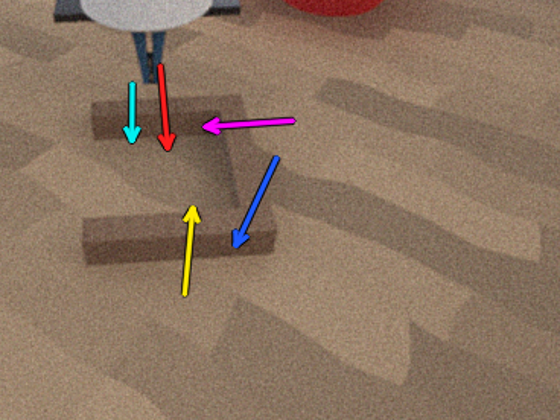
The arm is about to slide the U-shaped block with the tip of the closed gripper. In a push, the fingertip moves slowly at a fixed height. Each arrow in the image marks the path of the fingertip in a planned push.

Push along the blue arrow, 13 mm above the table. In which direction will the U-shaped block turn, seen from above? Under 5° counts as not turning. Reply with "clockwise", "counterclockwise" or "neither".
clockwise
